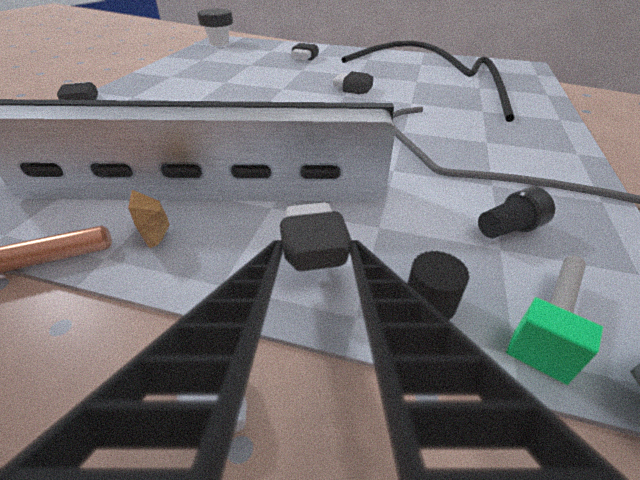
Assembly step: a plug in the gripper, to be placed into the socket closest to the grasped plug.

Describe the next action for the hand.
Tilt the plug's rear end 10° left, pivoting on its tip. Shift the plug 5.2 mm right and 0.6 mm farther from the camera. Then push it straight in.

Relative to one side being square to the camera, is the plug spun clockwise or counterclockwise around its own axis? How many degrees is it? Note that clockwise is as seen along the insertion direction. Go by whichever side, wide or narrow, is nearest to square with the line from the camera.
clockwise, 11°

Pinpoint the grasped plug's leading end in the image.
[307, 211]

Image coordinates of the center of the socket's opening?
[320, 172]

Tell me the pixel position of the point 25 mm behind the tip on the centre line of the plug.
[318, 250]

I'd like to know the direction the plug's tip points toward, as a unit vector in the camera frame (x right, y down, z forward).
[-0.18, -0.64, 0.75]

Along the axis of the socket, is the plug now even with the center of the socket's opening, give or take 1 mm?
no

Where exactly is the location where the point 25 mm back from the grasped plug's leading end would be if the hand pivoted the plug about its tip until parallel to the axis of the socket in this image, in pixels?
[306, 252]

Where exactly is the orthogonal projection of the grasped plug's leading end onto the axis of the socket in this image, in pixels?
[320, 212]

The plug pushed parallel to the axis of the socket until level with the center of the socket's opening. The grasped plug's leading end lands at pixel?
[309, 170]
